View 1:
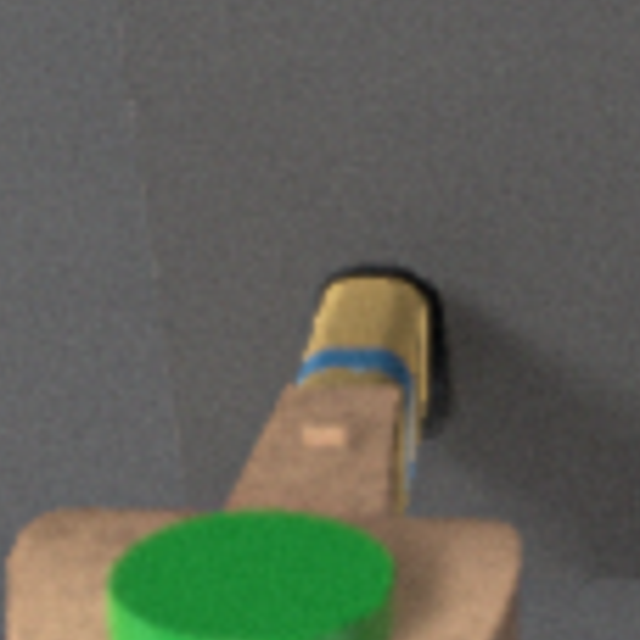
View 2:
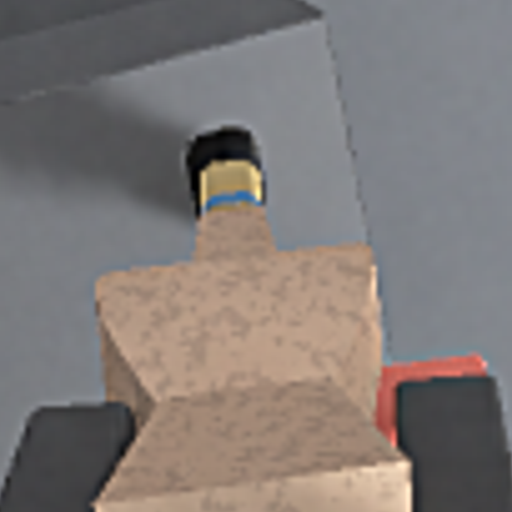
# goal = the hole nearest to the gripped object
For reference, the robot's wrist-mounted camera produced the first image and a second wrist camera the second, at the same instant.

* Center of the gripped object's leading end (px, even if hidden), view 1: (378, 334)
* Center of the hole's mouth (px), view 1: (386, 353)
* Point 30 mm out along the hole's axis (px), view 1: (189, 595)
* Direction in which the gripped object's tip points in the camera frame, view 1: [0.07, -0.25, 0.97]
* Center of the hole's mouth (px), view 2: (225, 177)
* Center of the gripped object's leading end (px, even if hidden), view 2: (230, 195)
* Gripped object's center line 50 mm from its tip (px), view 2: (250, 429)
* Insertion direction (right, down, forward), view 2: [-0.35, -0.11, 0.93]
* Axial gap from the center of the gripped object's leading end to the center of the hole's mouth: 1.1 mm
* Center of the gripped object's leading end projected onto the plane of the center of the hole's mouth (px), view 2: (227, 191)
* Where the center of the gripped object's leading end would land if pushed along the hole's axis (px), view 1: (384, 327)

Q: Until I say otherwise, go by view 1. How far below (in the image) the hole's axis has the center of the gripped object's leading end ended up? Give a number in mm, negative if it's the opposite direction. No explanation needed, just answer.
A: -1.6

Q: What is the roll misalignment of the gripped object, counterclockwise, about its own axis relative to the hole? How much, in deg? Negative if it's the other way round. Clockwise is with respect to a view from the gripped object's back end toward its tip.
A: -7

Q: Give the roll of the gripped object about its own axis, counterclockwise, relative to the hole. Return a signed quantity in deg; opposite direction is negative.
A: -7

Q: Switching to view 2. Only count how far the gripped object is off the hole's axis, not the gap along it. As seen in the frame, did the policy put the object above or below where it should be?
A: Below
